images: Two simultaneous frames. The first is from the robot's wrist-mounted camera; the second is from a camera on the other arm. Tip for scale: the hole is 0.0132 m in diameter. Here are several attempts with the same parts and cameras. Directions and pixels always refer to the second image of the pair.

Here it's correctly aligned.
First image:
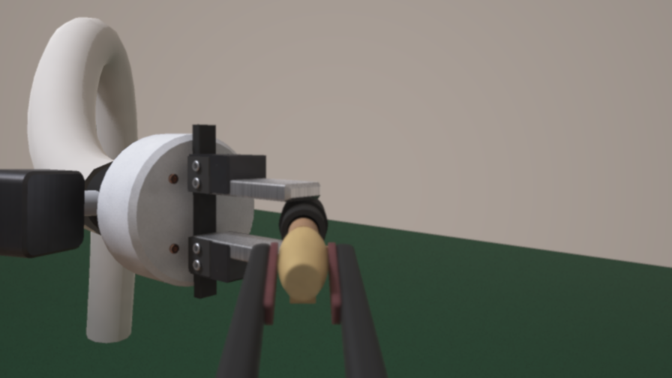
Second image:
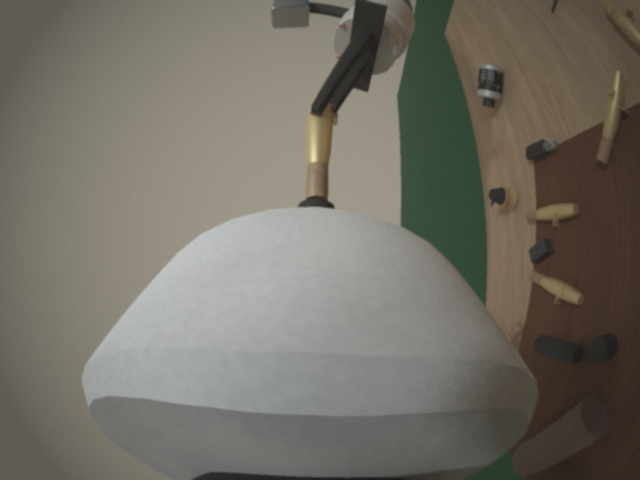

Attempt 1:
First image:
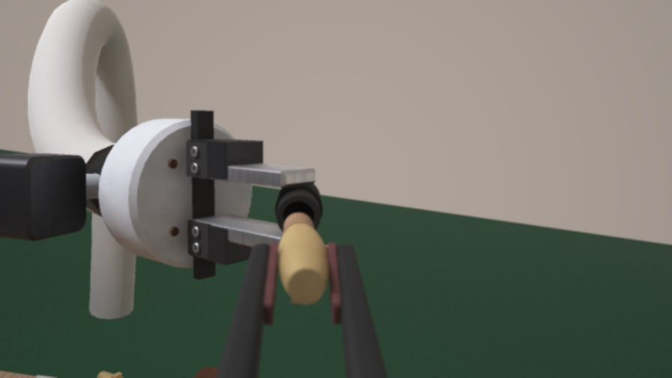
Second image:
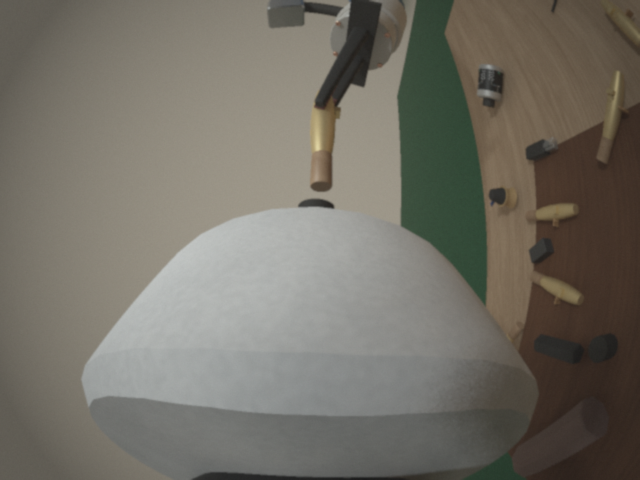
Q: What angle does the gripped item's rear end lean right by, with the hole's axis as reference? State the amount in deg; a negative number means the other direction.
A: -0.1

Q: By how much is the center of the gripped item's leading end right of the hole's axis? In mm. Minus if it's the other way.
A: +2.0

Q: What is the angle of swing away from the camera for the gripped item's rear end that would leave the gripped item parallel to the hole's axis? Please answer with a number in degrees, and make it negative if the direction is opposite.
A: -2.0
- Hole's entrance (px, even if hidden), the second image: [316, 206]
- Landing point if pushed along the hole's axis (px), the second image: [320, 206]
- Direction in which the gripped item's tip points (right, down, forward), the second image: [-0.03, 0.94, -0.33]

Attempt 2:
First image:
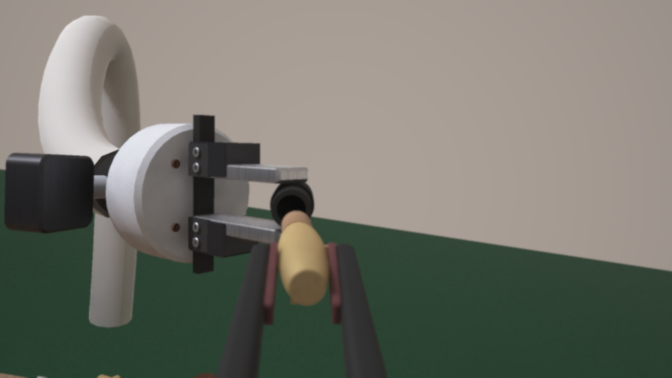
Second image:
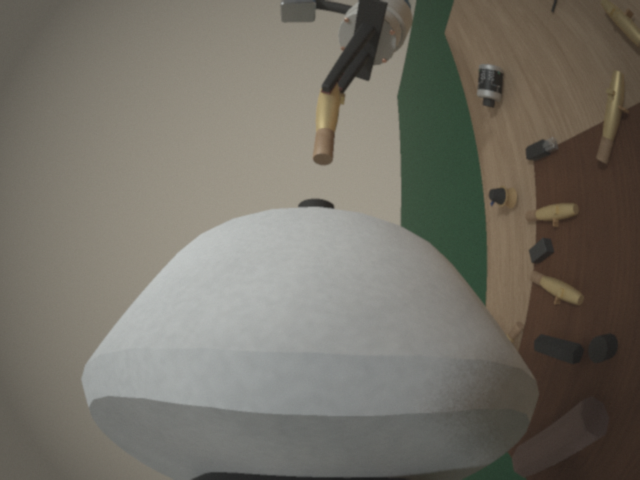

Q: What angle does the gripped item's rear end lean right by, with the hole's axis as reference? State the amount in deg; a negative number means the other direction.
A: +3.2

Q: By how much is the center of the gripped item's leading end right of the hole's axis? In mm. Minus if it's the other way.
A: +2.5

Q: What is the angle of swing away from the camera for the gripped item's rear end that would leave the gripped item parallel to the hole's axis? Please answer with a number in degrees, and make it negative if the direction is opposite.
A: -3.0
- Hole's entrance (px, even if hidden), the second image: [316, 206]
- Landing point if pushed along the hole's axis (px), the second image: [321, 208]
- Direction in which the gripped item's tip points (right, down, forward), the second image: [-0.08, 0.93, -0.34]

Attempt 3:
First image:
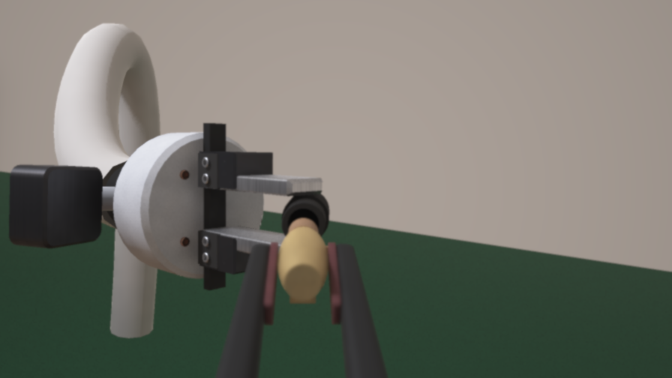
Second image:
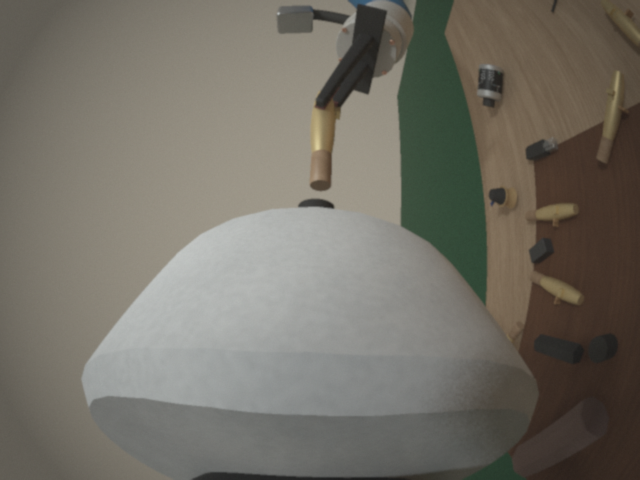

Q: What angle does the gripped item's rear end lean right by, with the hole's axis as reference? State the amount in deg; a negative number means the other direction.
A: +0.5

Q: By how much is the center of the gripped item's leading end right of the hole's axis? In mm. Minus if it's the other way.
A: +1.7

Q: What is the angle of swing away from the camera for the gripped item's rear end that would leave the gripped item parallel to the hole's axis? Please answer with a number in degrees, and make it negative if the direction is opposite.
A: -2.9
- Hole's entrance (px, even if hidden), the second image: [316, 206]
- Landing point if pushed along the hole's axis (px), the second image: [319, 206]
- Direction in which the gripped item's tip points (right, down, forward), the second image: [-0.04, 0.94, -0.34]

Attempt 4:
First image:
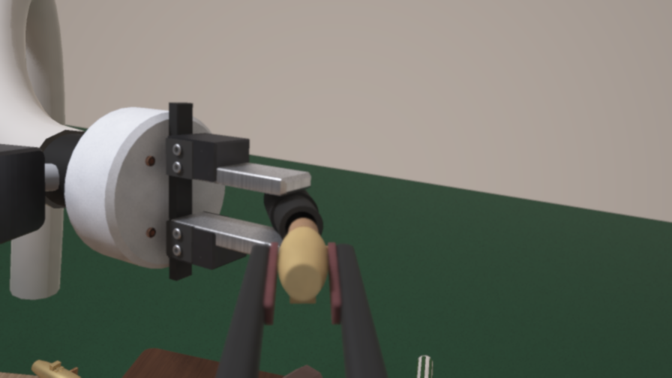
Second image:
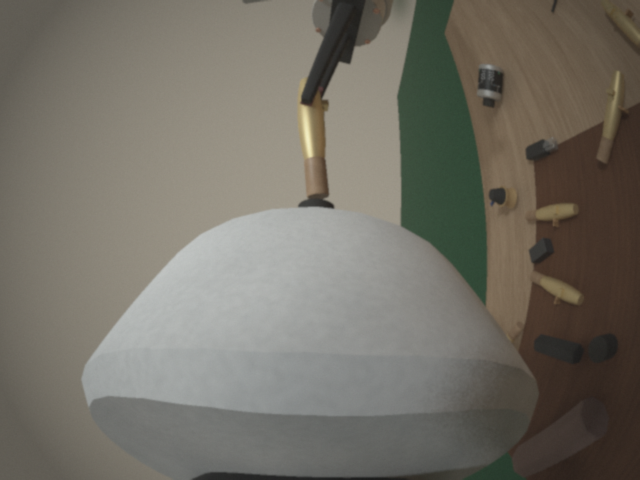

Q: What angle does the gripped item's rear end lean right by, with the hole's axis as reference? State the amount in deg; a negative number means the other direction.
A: -6.9

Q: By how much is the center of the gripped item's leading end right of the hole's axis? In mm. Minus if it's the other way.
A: +0.7

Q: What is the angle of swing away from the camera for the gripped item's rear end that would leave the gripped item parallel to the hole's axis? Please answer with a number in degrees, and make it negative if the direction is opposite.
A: +9.6
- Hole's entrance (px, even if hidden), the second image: [316, 206]
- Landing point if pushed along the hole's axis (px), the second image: [317, 206]
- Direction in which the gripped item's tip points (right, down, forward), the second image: [0.09, 0.99, -0.13]
